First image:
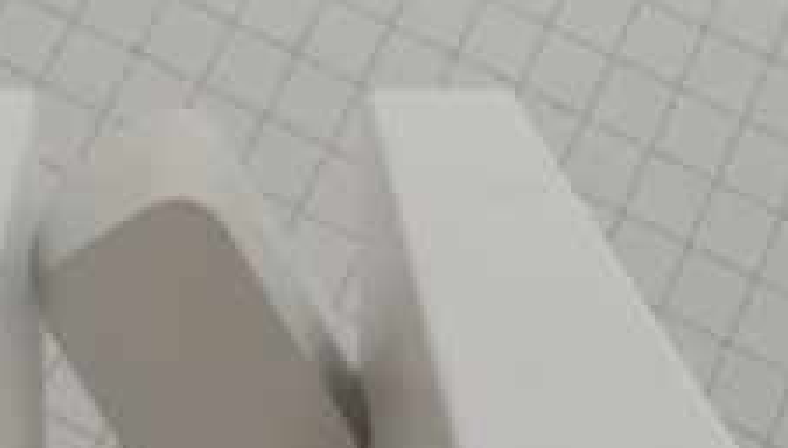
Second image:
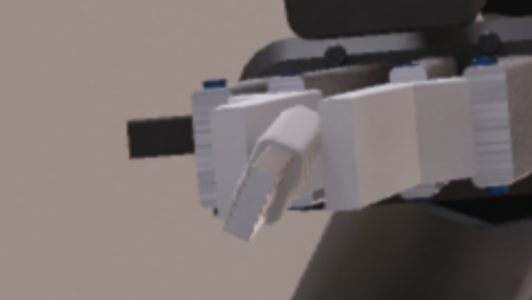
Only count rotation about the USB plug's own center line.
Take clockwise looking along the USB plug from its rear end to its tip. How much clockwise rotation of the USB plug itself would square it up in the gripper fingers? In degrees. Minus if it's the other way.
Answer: 31

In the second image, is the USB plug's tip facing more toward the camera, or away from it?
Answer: toward
